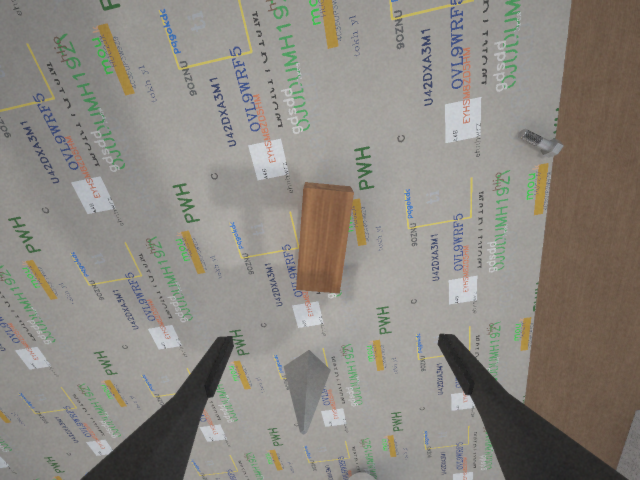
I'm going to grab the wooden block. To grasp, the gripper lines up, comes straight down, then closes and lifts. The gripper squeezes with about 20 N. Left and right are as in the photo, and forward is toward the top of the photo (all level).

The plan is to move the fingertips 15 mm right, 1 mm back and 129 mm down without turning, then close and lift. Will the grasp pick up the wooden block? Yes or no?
Yes
